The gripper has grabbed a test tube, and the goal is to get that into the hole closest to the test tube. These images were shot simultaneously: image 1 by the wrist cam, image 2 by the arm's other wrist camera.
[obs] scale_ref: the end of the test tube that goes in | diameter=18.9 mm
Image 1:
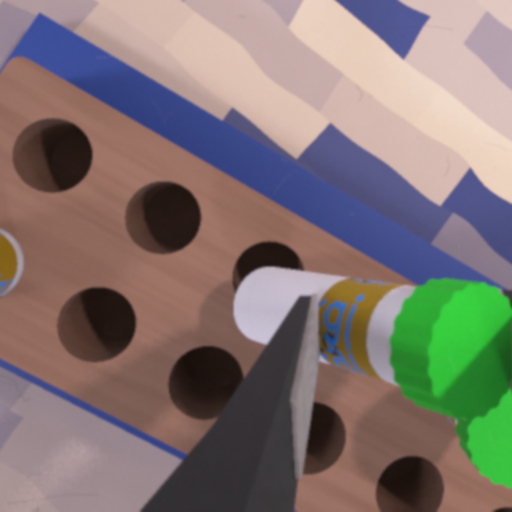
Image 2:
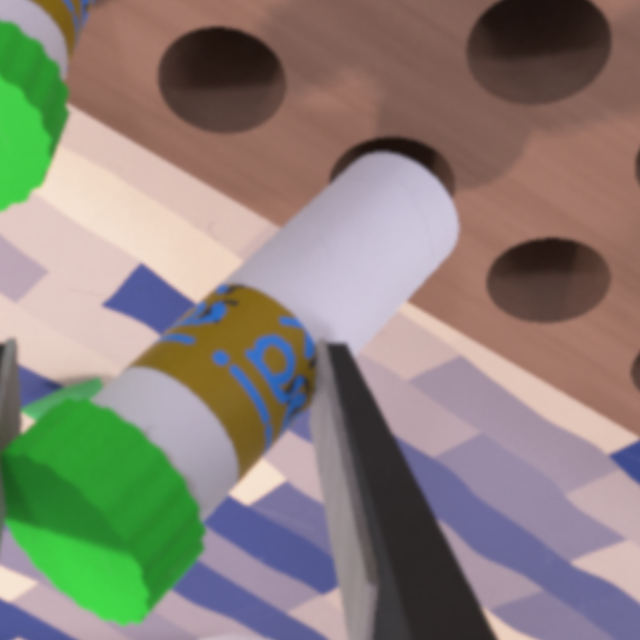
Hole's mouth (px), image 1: [268, 277]
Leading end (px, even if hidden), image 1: [265, 303]
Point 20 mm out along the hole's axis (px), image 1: [269, 285]
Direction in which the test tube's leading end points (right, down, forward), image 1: [-0.65, 0.03, 0.76]
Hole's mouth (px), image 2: [391, 186]
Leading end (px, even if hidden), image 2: [402, 206]
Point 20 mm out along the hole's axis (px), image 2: [390, 274]
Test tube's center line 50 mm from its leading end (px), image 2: [192, 414]
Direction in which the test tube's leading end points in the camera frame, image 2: [0.63, -0.49, 0.60]
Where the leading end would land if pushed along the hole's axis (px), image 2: [402, 158]
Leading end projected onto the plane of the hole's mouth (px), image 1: [265, 297]
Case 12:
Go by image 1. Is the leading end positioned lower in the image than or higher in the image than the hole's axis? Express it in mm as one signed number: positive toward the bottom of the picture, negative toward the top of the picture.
6
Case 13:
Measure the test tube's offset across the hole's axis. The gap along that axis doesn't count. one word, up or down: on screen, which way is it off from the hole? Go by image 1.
down
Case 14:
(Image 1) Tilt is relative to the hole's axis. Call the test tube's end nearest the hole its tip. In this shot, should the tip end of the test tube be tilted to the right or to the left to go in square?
It should be tilted to the right.
